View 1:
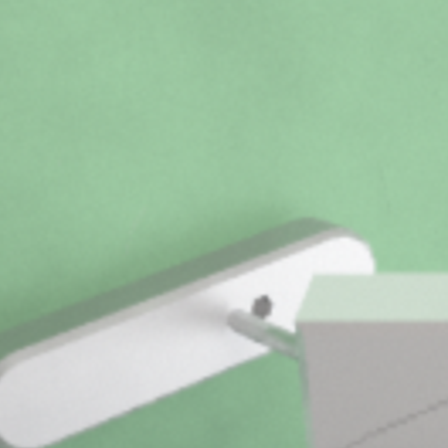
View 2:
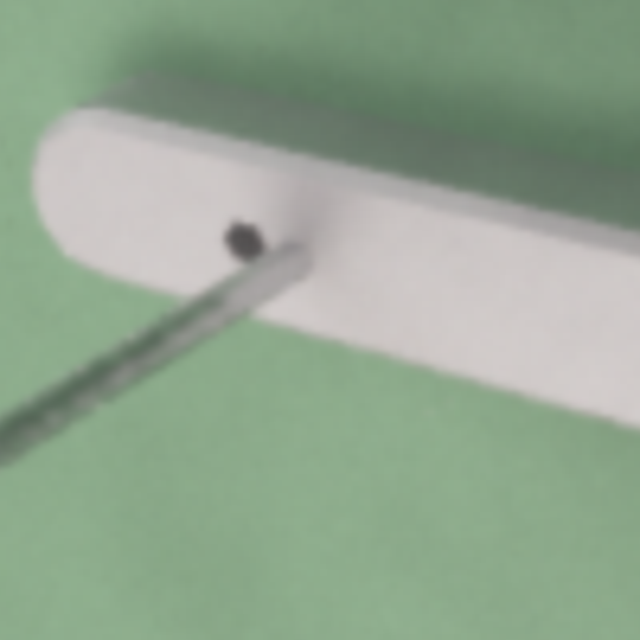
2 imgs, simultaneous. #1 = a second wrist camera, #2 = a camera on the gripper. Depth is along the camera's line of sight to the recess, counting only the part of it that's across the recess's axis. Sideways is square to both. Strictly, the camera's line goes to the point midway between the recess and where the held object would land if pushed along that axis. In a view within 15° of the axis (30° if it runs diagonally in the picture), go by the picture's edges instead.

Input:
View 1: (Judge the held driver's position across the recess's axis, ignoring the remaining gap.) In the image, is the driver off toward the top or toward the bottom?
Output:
Bottom
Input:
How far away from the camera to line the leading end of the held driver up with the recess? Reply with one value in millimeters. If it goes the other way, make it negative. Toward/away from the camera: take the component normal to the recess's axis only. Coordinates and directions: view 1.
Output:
3
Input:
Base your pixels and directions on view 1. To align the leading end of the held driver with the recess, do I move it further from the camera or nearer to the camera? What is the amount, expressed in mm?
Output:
further, 3 mm
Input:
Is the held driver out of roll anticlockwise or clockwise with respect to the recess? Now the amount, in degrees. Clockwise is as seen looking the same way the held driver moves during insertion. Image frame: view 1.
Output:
Unclear from this view: probably between 8 deg clockwise and 26 deg anticlockwise. I'd look again from closer, or from another side.
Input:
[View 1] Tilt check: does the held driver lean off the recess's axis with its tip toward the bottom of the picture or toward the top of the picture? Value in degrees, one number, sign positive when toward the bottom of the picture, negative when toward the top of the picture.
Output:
1
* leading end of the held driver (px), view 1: [235, 319]
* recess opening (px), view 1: [262, 308]
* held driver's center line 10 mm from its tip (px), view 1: [274, 337]
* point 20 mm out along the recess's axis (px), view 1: [341, 344]
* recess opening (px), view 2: [244, 243]
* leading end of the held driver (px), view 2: [297, 258]
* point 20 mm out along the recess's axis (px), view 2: [76, 349]
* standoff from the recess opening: 0 mm
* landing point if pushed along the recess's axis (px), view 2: [298, 257]
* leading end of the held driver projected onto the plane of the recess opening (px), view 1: [234, 319]
